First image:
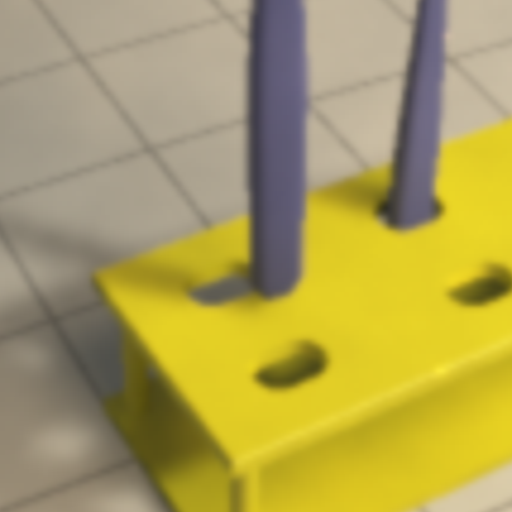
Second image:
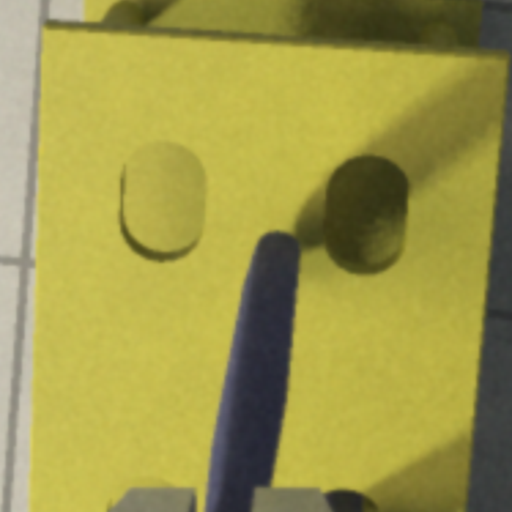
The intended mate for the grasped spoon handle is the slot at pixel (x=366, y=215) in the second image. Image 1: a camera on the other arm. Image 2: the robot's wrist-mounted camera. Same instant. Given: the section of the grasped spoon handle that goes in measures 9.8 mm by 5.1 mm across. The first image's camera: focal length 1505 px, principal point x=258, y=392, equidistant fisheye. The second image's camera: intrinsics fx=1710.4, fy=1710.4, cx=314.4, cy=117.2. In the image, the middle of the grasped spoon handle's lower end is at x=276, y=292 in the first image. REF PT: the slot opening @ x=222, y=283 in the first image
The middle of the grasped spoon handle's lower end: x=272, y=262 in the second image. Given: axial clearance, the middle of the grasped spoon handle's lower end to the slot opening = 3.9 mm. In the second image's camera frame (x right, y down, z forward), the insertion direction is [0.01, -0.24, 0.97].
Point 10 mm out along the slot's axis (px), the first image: x=223, y=242
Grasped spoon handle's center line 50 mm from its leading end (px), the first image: x=277, y=68
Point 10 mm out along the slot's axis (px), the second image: x=369, y=243
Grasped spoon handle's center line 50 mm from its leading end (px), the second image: x=247, y=432
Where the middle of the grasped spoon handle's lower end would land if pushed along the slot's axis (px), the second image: x=273, y=251
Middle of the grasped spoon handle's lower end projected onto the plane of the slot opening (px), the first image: x=275, y=308
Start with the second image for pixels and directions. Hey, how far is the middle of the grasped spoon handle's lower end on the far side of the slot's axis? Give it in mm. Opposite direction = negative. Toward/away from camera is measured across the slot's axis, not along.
4.3
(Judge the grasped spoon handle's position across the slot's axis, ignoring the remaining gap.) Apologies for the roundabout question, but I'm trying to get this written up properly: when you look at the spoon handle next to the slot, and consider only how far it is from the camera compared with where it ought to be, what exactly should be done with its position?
Move it closer to the camera
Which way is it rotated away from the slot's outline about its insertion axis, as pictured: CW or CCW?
CW
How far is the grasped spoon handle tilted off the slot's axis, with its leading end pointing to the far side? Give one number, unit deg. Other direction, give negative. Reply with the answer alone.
2
